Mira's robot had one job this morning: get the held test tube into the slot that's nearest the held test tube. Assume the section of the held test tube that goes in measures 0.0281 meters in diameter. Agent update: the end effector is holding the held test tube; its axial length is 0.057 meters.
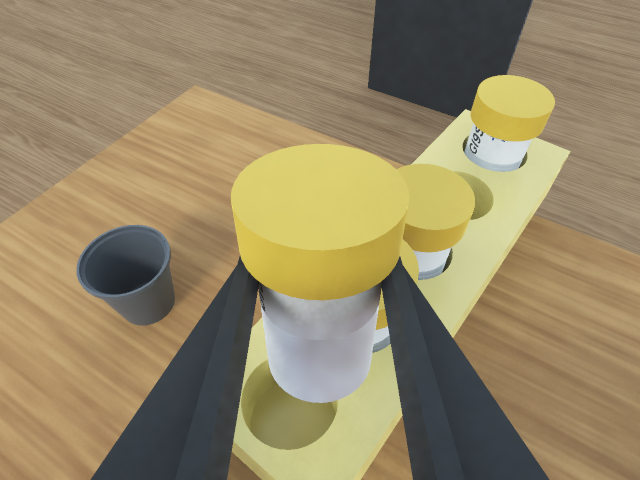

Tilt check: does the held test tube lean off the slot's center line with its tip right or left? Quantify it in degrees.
0.9° left
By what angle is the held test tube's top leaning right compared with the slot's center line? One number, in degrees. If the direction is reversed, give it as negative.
0.9
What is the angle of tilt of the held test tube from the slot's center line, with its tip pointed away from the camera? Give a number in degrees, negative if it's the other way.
-8.6
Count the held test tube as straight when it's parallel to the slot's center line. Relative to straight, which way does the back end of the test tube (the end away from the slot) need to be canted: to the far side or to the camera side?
Camera side
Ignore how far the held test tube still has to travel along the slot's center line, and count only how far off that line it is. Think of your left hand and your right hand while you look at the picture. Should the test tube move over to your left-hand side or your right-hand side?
It should move over to the left-hand side.
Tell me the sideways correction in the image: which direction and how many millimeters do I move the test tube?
Left, 9.9 mm
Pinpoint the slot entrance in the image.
(289, 398)
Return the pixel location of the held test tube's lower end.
(319, 356)
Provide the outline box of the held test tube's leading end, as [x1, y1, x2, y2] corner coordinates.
[274, 319, 365, 399]
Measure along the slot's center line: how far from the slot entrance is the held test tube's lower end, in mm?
31.9 mm
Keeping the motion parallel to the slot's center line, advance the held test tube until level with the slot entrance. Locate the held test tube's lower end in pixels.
(319, 397)
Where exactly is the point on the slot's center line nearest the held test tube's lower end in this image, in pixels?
(283, 356)
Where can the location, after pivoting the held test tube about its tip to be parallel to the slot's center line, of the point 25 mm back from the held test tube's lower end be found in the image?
(319, 310)
